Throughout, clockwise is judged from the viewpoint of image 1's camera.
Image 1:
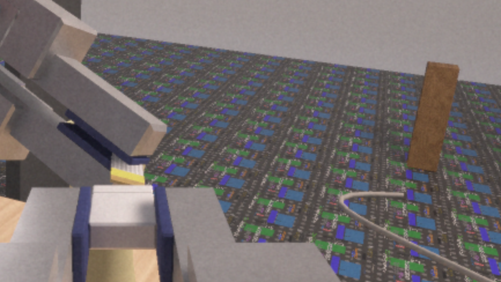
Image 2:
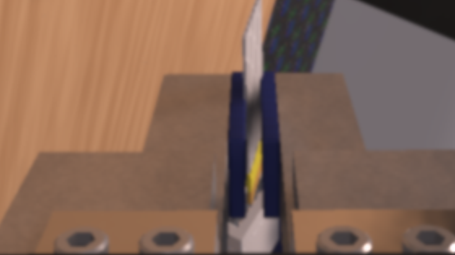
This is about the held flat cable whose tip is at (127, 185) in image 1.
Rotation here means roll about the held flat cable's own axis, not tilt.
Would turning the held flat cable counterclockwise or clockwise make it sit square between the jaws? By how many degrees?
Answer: clockwise, 15 degrees
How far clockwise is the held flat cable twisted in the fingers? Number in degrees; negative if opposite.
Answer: -15
